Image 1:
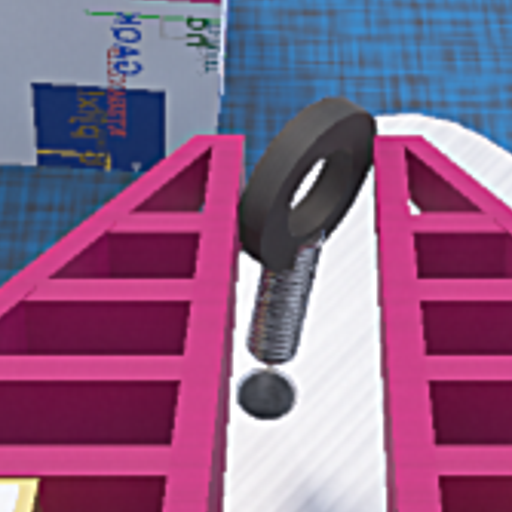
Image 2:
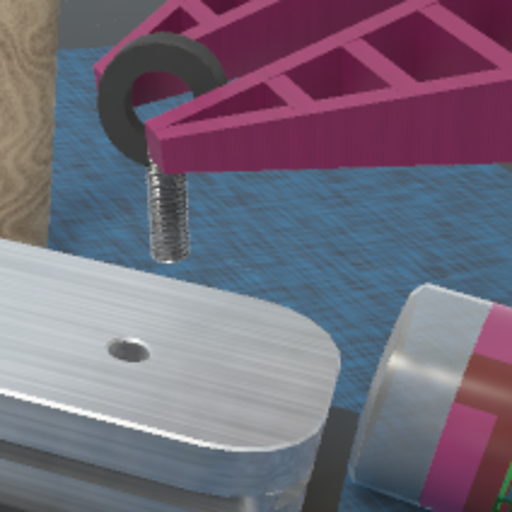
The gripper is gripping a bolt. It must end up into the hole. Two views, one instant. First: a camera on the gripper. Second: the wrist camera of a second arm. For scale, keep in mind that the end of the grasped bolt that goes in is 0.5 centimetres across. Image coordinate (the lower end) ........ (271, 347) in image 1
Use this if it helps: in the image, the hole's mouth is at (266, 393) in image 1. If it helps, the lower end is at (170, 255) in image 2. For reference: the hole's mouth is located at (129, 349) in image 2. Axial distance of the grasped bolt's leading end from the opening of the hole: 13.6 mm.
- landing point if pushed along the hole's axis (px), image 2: (154, 346)
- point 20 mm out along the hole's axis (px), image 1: (277, 272)

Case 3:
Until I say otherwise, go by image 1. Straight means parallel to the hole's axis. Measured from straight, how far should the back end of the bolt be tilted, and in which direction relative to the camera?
10°, toward the camera

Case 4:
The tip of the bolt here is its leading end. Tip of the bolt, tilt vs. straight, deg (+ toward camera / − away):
10°
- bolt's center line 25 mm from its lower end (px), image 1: (317, 136)
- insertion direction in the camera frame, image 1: [-0.07, 0.70, 0.71]
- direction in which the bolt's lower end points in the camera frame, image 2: [0.11, 0.82, 0.57]

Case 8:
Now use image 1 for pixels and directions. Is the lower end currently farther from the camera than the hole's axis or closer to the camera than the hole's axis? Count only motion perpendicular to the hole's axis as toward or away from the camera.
closer

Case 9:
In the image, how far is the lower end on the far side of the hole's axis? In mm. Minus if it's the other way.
-3.7
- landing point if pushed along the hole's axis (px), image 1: (264, 426)

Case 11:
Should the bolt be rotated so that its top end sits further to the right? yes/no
no

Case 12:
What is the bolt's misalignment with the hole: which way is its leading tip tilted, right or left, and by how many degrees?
Left, 5 degrees

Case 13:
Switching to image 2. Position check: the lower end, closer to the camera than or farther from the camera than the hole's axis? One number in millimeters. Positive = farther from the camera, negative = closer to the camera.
1.7

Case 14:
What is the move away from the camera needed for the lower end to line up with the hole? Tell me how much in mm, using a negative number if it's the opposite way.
-1.7
